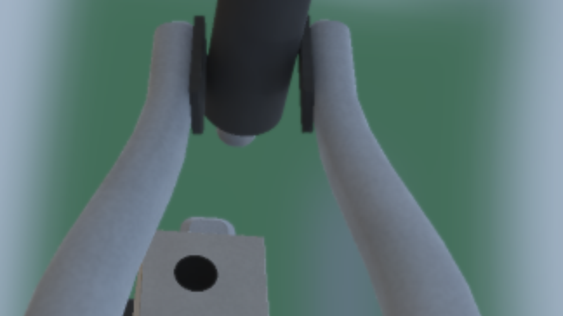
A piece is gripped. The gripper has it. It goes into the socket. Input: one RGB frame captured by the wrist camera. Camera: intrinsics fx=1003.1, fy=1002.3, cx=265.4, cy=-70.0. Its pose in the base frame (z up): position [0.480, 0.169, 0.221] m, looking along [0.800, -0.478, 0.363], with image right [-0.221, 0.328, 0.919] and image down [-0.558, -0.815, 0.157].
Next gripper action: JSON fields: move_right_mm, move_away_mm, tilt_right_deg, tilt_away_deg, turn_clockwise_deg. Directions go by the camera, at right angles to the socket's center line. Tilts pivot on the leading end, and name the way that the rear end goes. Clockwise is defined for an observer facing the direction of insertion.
{"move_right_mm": -2.3, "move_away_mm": -20.1, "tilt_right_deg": -1, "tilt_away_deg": 5, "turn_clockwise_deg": 0}
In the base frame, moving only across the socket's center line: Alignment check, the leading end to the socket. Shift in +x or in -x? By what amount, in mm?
-x, 18.2 mm
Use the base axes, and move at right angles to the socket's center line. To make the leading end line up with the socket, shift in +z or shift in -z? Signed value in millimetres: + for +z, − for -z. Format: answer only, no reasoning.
-8.5
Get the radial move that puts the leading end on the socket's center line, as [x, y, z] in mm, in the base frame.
[-18.2, -1.6, -8.5]
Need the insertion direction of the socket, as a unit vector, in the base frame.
[0.00, -0.98, 0.18]
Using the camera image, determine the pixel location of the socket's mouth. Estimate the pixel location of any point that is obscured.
(195, 273)
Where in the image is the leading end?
(235, 132)
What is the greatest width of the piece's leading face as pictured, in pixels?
39 px
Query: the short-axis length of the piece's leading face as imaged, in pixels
30 px
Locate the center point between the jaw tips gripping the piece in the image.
(252, 36)
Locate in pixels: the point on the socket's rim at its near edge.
(192, 291)
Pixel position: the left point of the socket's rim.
(174, 268)
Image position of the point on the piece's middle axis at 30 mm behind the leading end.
(260, 15)
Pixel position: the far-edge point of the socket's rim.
(199, 255)
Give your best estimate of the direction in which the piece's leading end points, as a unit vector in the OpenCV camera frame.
[-0.16, 0.78, 0.61]
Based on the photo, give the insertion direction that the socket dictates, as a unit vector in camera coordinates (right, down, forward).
[-0.16, 0.83, 0.54]
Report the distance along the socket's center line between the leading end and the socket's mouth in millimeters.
16.1 mm
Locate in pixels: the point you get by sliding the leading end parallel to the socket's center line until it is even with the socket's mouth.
(224, 191)
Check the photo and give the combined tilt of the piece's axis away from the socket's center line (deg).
5°
